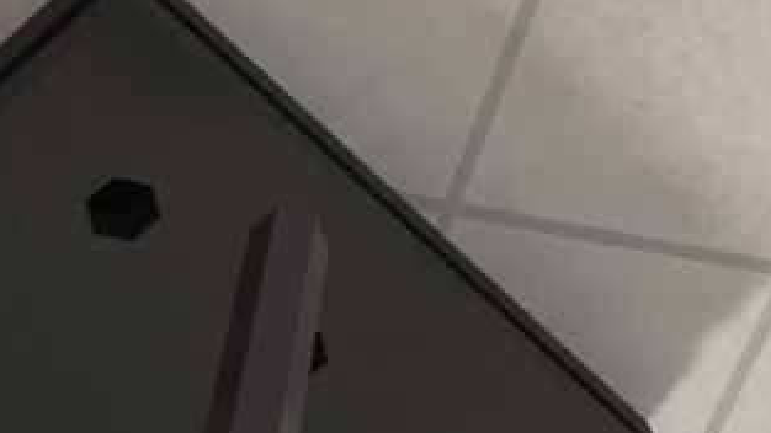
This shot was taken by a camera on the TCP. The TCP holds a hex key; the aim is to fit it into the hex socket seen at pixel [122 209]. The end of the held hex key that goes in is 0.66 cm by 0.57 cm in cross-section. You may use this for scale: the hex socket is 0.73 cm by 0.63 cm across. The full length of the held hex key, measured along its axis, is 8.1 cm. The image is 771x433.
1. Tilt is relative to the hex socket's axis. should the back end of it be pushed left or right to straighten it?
right
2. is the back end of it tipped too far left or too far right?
left
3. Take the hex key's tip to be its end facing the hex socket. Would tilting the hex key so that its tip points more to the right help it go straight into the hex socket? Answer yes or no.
no
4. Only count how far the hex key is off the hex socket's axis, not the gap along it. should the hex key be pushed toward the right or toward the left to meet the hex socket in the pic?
toward the left
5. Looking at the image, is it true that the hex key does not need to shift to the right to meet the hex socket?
Yes
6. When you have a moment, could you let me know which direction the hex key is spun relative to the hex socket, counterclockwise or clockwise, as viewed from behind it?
Counterclockwise
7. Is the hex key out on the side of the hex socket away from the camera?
No
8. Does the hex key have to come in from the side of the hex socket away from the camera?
No
